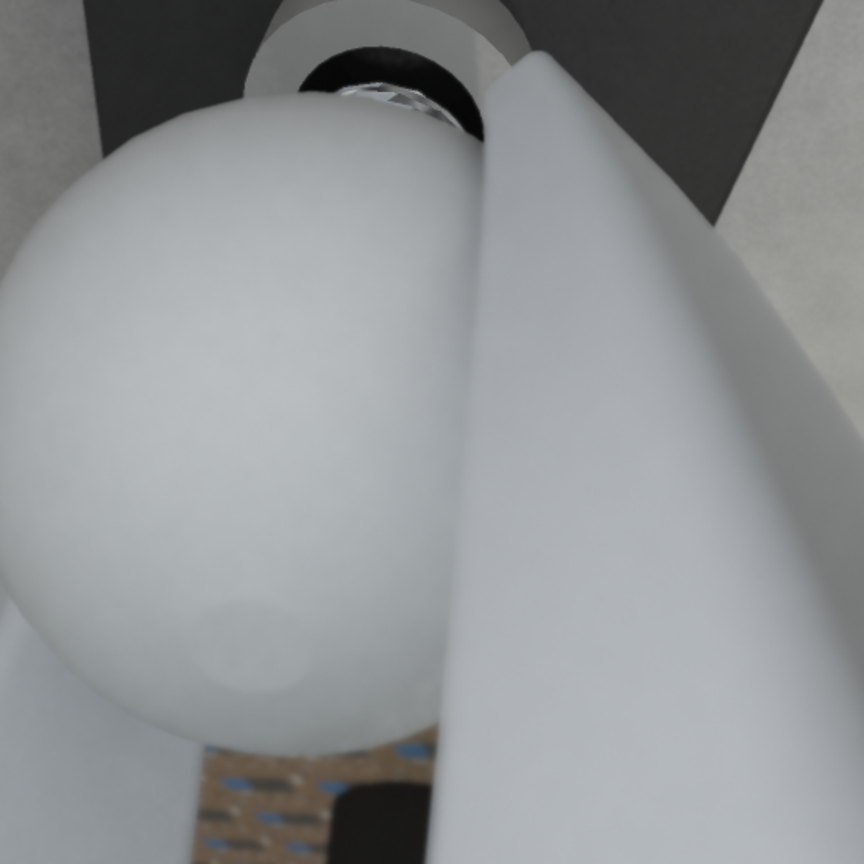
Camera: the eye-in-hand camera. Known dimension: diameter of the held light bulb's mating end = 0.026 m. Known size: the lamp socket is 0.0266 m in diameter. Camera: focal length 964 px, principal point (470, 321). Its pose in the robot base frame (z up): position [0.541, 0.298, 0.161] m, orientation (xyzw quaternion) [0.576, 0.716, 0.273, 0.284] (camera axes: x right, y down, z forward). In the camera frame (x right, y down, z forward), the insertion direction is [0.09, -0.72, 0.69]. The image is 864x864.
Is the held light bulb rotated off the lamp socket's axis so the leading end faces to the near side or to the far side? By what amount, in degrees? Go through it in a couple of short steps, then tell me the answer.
If it were straight, the held light bulb would be seen about 39° from end-on
It's seen about 19° from end-on
Its tail end leans 39 - 19 = 20° to the near side, so its leading end points to the far side
Answer: Far side, 20°
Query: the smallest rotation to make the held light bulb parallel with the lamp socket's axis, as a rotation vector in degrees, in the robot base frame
[1, 20, 0]
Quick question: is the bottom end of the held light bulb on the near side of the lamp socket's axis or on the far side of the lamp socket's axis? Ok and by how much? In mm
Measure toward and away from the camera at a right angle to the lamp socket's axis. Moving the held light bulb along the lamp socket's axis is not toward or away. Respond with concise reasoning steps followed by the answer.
Leading end at (384, 180), lamp socket at (388, 133)
Gap along the axis ≈ 11.1 mm
Pushed straight in, it lands at (396, 130)
Its miss has a component of 4.9 px to the near side
Scale that way ≈ 5.97 px/mm
Offset = 4.9 / 5.97 = 0.8 mm
Answer: Near side, 0.8 mm
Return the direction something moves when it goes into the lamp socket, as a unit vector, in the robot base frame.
[0.00, 0.00, -1.00]
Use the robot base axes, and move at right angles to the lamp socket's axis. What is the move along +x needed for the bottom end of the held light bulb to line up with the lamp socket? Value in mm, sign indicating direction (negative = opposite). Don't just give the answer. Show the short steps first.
Move right ≈ -1.0 mm, along [0.09, 1.00, 0.00]
Move to the far side ≈ 0.8 mm, along [1.00, -0.09, 0.00]
x: -1.0 × 0.09 + 0.8 × 1.0 = 0.7 mm
Answer: 0.7
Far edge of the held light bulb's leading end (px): (362, 261)
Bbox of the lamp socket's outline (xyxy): [292, 46, 484, 208]
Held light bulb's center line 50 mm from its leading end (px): (328, 376)
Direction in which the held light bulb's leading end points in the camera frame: [0.01, -0.45, 0.89]
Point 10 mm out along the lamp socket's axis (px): (376, 178)
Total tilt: 20°
